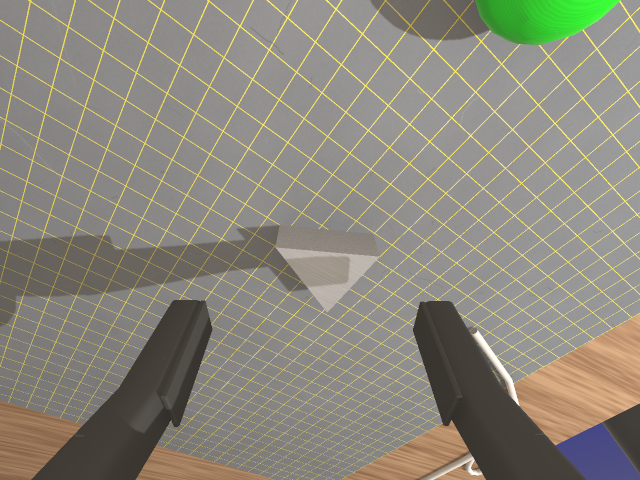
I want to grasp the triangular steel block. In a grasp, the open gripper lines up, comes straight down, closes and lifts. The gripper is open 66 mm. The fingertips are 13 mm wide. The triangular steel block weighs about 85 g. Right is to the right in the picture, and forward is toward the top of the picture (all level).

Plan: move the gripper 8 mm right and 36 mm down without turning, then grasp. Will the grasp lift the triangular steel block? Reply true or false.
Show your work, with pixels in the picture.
Open fingertips: (252, 248) and (411, 250)
Their height above the table: 8 mm
Way in: clear.
The fingers overlap it by 8 mm from their tips.
Width at the pads: 38 mm
Once gripped, the pads press on it about 15° from head-on.
Weight: about 85 g
Center of mass: (327, 261), 7 mm horizontally from the middle of where it's gripped
The pads can hold that.
Answer: true
